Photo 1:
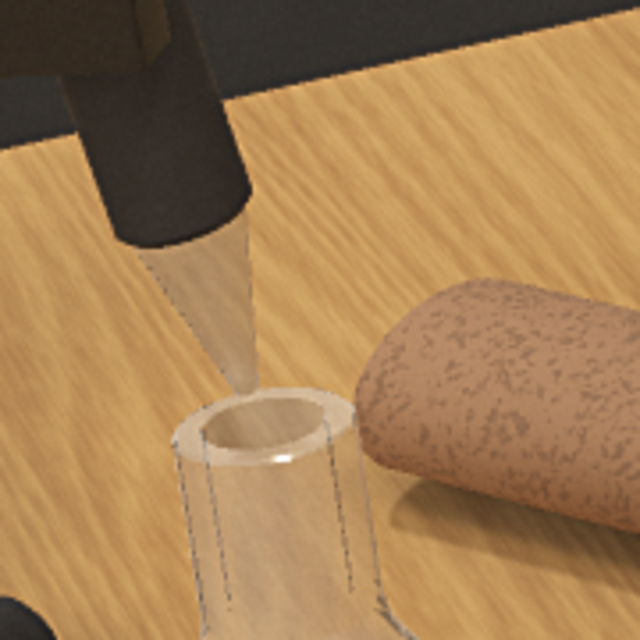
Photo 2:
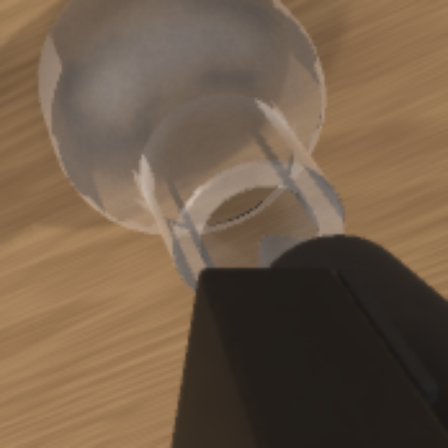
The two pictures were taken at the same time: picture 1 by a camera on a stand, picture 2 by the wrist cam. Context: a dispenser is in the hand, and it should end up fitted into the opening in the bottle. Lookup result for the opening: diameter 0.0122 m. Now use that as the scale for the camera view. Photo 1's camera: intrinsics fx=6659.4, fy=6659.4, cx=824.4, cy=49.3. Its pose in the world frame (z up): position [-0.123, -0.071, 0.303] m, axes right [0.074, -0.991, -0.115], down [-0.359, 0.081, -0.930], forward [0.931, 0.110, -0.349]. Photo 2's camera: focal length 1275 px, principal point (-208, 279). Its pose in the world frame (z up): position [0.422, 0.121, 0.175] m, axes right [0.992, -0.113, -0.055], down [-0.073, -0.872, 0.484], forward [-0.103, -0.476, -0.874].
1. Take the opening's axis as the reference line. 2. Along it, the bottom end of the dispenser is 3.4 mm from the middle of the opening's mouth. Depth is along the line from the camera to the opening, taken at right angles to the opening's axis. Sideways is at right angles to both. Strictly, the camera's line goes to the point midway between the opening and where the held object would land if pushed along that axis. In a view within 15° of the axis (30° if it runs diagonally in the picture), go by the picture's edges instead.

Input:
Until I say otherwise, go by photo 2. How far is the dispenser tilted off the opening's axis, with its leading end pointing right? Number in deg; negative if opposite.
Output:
-4
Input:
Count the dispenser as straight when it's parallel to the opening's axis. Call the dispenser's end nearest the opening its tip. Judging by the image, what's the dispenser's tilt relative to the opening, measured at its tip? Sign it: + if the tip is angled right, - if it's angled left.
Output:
-4°
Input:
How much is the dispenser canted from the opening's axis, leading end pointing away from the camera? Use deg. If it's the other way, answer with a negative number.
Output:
9
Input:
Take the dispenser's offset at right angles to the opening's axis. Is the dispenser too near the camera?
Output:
Yes
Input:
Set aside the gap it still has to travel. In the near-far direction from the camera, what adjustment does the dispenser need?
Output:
Move it farther from the camera.
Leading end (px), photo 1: (248, 390)
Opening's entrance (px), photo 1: (263, 423)
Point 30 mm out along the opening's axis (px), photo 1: (218, 135)
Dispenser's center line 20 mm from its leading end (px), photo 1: (181, 205)
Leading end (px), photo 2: (270, 244)
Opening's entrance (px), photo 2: (259, 238)
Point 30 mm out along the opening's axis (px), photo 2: (351, 399)
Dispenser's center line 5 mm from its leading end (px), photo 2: (284, 259)
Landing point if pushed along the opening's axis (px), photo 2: (262, 229)
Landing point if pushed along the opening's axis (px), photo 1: (253, 423)
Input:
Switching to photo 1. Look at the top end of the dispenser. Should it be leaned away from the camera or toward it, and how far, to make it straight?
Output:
Toward the camera, 2 degrees
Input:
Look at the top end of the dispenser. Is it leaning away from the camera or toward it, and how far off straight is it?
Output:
Away from the camera, 2 degrees
